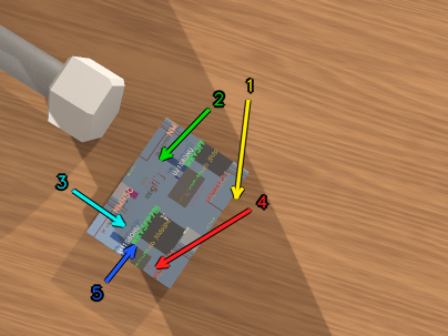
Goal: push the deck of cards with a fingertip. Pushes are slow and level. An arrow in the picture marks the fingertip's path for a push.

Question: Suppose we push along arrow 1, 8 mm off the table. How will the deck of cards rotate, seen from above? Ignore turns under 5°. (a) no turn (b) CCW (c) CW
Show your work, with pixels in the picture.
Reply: The push goes from [248, 100] to [236, 197].
In the picture, it goes mostly down.
The center of mass is at [167, 204].
The push's line passes right of the center of mass.
Pushing down, right of the center of mass, turns it clockwise.
Answer: c
